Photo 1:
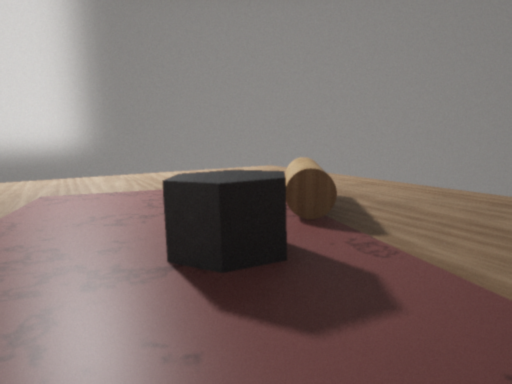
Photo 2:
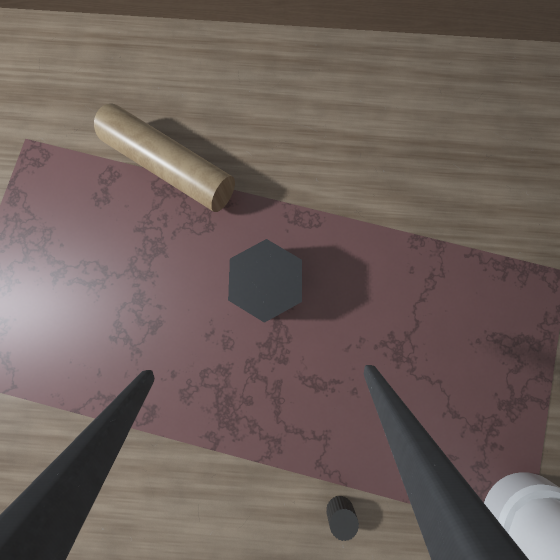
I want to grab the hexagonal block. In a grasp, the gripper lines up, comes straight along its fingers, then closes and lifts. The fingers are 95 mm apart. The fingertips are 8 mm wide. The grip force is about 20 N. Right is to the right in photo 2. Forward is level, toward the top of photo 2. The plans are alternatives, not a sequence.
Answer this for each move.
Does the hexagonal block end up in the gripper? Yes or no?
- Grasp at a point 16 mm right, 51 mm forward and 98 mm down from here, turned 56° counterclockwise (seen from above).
No
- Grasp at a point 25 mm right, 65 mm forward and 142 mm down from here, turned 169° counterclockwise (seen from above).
No
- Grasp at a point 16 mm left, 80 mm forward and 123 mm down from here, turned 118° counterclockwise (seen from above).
No
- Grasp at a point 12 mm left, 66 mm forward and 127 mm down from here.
Yes
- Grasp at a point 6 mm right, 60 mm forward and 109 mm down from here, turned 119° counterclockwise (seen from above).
Yes
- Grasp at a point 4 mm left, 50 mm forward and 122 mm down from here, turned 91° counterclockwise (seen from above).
Yes
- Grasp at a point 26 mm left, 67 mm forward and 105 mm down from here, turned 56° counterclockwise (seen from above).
No
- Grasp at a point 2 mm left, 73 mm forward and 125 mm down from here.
Yes
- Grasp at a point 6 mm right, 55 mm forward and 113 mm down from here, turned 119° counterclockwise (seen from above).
Yes
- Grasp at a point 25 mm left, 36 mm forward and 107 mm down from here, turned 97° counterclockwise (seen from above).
No
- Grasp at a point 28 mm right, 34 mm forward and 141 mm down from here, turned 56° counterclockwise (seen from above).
No
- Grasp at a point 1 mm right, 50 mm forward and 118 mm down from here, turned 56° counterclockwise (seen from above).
Yes
